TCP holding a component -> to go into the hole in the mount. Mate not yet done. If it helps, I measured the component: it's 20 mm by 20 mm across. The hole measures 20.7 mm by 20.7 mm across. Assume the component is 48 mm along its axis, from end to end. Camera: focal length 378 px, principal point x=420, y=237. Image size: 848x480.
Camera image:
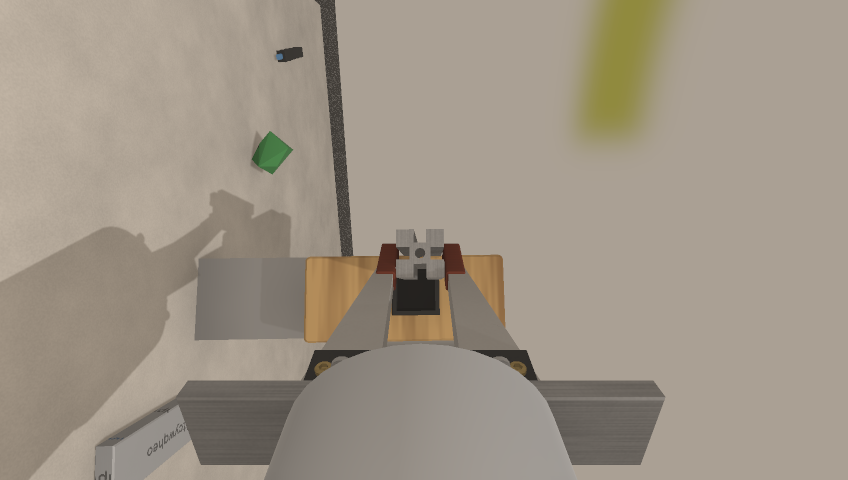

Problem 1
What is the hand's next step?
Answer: Tilt the component's tail end 3.1 degrees right, pivoting on its tip. Shift the component 4 mm left and 16 mm toward the bottom of the picture. Then guide it straight in.
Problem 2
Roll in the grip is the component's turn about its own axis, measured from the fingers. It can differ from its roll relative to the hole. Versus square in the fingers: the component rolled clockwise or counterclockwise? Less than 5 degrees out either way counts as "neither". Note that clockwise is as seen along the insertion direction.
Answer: neither
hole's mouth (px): x=415, y=291
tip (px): x=422, y=260
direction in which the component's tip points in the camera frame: [0.03, 0.13, 0.99]
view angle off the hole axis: 1.9 degrees
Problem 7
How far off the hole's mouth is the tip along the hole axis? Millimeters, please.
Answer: Unclear from nearly end-on: probably 0 to 7 mm. A look from the side would help.
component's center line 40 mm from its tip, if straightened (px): x=425, y=256
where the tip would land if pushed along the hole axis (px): x=422, y=260
